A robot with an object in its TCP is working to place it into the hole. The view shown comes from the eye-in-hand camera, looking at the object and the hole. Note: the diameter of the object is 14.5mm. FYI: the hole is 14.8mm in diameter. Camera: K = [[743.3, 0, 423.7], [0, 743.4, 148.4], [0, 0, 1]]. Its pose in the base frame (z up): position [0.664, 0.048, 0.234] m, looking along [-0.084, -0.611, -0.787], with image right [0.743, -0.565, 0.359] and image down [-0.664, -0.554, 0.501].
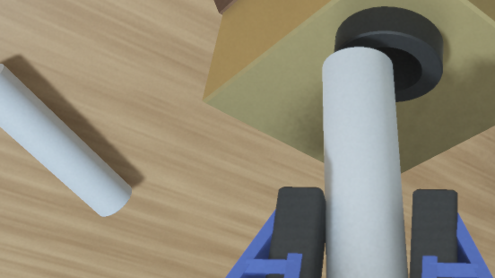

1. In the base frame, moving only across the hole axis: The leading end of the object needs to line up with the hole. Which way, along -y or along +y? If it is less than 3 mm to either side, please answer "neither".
-y
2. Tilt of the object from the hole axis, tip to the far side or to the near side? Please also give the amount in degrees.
4° to the near side
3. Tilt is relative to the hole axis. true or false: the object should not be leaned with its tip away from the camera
false
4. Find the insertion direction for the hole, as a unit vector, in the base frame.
[0.53, 0.11, -0.84]
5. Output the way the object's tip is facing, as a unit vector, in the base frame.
[0.48, 0.23, -0.85]
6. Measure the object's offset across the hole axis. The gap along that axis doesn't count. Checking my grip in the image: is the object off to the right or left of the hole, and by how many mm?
Left, 6 mm
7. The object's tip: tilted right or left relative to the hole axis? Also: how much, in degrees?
7° left
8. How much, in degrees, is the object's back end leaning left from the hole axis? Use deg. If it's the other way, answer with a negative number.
-7
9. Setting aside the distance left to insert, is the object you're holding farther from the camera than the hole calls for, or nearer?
Nearer
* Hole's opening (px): (387, 70)
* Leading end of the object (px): (357, 68)
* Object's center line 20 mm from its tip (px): (361, 153)
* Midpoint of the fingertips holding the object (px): (369, 200)
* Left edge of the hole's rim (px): (353, 66)
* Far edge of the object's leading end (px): (356, 88)
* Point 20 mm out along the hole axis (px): (382, 148)
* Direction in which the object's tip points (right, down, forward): [-0.08, -0.87, 0.49]
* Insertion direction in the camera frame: [0.03, -0.83, 0.55]
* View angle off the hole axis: 51°
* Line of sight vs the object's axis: 54°
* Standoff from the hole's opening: 3 mm
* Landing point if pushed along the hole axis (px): (358, 56)
